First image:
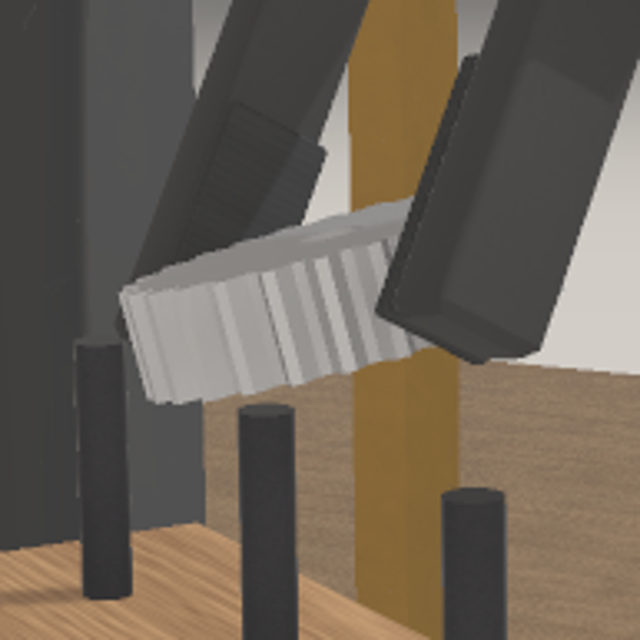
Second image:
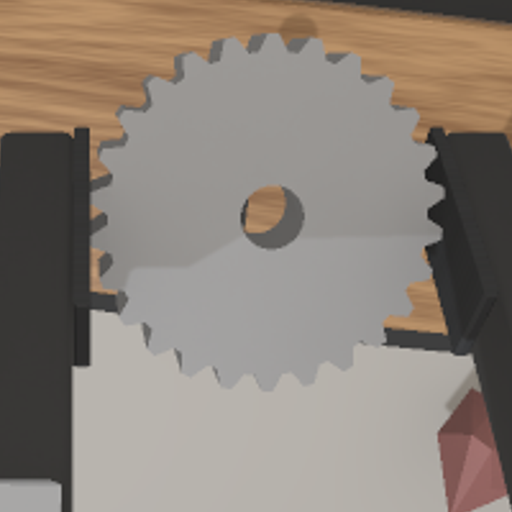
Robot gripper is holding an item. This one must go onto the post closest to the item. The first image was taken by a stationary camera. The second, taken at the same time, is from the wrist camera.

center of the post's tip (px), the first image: (473, 495)
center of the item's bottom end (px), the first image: (355, 342)
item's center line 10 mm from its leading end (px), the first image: (332, 257)
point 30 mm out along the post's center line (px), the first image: (472, 239)
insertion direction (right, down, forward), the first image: [0.03, 0.97, 0.24]
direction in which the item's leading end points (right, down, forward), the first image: [0.26, 0.95, 0.14]
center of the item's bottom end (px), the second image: (256, 203)
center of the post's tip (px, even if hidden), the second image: (221, 238)
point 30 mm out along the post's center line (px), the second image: (206, 309)
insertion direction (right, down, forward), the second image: [0.20, -0.22, 0.96]
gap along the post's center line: 19 mm
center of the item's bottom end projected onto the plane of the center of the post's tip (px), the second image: (259, 169)
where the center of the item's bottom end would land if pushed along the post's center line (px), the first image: (357, 500)

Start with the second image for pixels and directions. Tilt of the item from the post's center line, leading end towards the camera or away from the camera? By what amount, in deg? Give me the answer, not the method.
10.6 degrees away

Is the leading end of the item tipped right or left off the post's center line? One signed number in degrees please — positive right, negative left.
-10.2

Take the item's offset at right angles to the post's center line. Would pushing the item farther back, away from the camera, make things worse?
No

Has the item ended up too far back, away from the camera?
No

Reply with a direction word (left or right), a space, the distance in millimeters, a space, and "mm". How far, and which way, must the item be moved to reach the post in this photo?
left 5 mm

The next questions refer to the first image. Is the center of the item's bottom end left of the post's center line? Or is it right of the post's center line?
left
